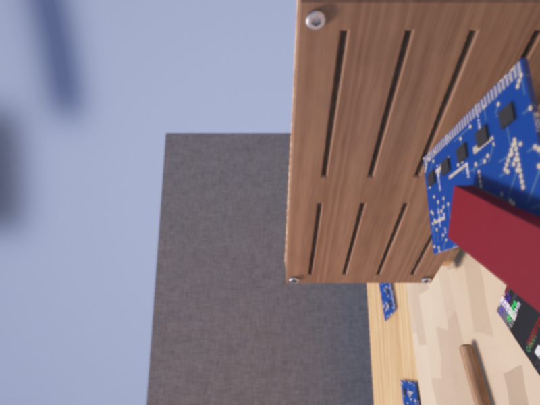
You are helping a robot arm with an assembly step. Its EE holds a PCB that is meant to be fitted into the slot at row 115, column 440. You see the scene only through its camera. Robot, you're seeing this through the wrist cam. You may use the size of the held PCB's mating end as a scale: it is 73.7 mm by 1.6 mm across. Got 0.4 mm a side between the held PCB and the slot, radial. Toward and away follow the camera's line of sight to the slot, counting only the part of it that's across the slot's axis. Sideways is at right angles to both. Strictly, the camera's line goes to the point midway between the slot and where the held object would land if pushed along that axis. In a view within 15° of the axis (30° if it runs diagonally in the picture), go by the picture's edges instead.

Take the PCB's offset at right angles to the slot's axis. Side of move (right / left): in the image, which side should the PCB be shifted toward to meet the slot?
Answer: Left

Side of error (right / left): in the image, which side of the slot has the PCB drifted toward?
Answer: Right

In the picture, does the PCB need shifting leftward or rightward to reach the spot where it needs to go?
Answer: It needs shifting leftward.

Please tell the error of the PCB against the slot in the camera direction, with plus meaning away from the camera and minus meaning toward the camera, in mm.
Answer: -13 mm

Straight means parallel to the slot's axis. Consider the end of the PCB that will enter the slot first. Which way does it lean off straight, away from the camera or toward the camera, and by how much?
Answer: Toward the camera, 21°

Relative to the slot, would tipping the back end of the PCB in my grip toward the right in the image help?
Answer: Yes

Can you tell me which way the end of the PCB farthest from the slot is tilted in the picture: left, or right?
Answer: Left
